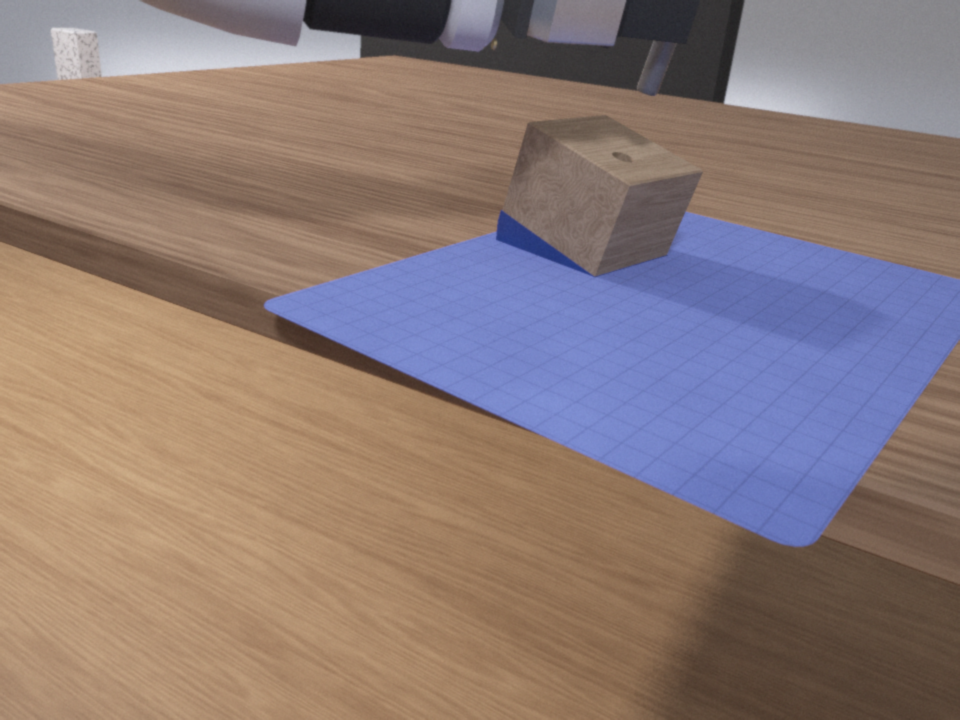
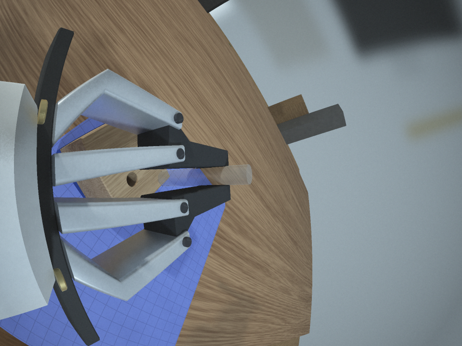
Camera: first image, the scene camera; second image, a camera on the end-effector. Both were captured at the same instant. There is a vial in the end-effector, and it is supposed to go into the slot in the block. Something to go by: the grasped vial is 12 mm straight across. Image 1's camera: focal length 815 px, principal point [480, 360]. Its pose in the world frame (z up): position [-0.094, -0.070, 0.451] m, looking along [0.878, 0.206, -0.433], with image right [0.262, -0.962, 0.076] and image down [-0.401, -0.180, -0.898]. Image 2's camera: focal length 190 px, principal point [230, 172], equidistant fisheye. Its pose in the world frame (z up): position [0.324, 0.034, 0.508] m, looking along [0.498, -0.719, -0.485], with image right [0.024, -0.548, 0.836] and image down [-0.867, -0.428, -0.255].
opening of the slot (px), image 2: [132, 179]
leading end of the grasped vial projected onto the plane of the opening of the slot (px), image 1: [622, 157]
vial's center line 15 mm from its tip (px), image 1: [656, 65]
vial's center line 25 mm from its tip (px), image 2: [189, 177]
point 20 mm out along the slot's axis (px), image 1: [635, 124]
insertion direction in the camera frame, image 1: [-0.24, 0.78, 0.57]
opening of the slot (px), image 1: [623, 157]
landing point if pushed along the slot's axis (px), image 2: [131, 179]
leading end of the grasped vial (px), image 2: [162, 178]
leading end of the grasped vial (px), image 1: [646, 92]
